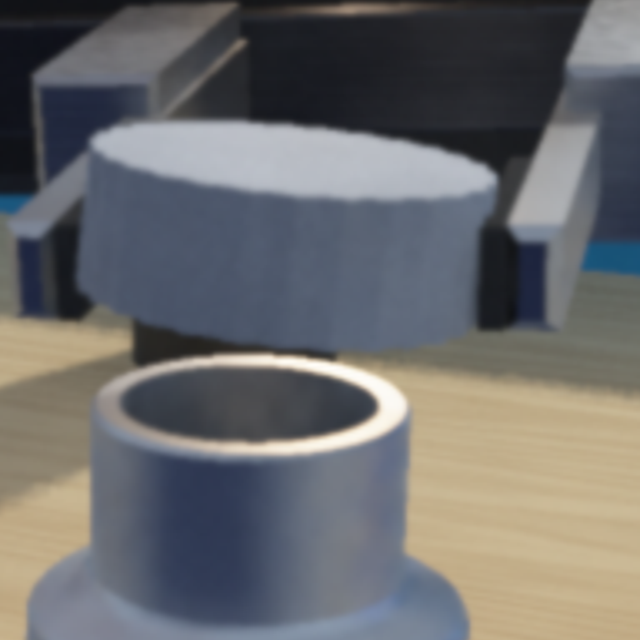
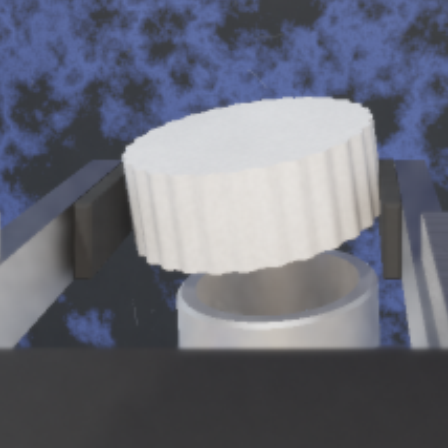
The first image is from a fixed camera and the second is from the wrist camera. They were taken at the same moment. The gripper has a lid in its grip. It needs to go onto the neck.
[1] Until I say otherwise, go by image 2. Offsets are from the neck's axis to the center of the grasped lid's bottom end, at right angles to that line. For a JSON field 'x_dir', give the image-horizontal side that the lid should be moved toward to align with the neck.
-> right
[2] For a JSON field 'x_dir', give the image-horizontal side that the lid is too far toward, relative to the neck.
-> left
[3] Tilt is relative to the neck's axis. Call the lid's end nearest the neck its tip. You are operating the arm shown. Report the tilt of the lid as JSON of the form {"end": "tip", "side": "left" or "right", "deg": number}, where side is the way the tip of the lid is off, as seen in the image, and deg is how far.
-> {"end": "tip", "side": "right", "deg": 5.1}
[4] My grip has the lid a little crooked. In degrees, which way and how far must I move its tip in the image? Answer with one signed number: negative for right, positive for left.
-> 5.1°
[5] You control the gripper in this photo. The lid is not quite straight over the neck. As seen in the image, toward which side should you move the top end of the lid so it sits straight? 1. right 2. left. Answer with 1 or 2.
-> 1
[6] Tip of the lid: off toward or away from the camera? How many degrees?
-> Away, 2.9°
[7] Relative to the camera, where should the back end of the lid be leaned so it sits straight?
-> Away from the camera
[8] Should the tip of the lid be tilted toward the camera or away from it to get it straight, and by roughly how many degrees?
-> Toward the camera, 2.9°
